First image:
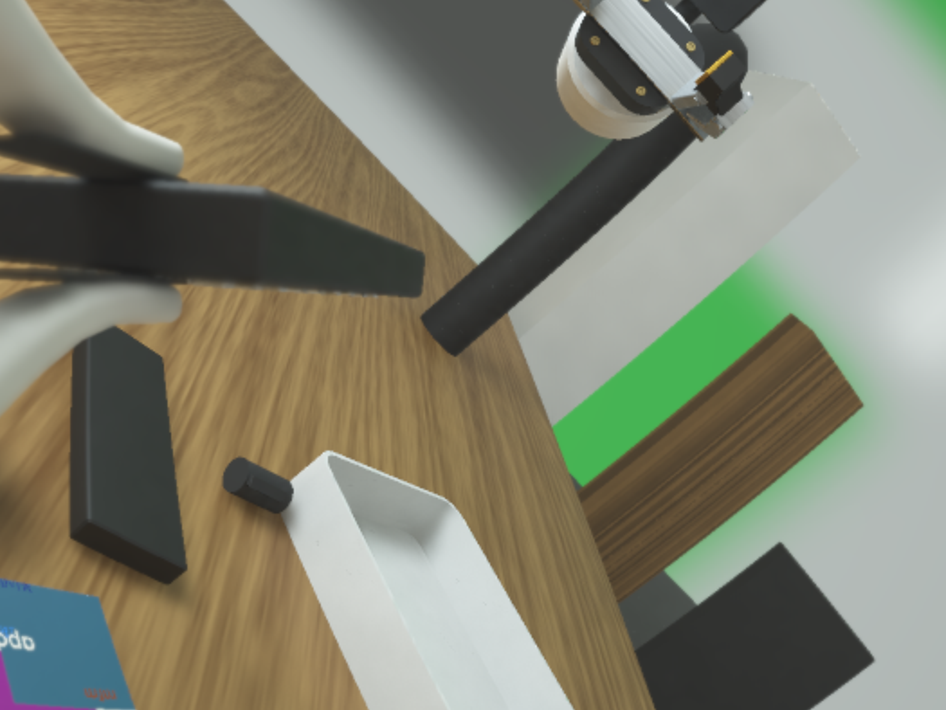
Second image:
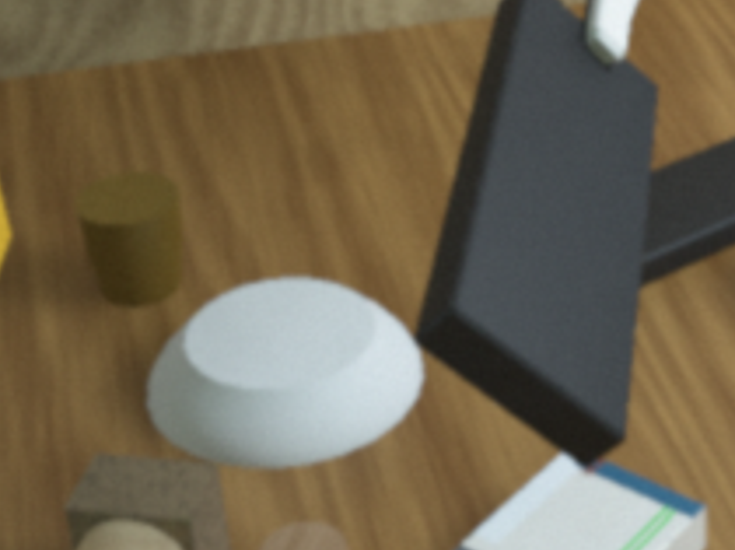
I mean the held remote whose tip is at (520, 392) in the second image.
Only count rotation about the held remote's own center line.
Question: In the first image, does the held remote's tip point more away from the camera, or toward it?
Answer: Away

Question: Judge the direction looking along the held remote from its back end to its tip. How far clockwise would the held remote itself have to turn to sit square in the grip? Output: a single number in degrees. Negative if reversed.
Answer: -6

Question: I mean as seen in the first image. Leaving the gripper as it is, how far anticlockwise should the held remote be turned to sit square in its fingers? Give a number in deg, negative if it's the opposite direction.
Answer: 6
